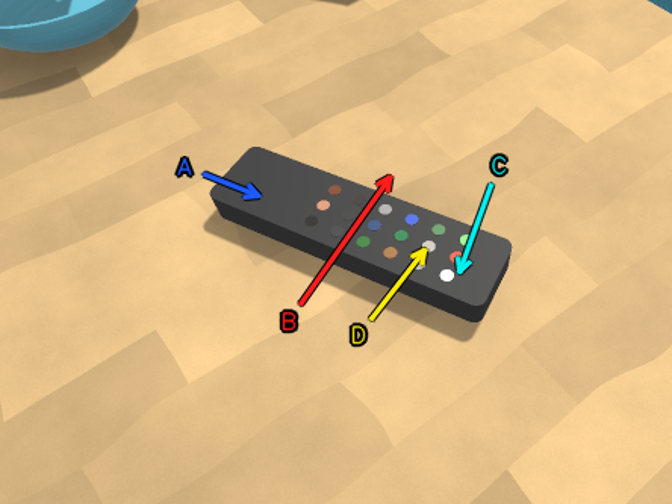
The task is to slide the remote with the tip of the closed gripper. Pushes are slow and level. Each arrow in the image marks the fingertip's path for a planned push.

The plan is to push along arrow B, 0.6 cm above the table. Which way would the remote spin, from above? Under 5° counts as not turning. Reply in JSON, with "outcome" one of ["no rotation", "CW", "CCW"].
{"outcome": "CW"}
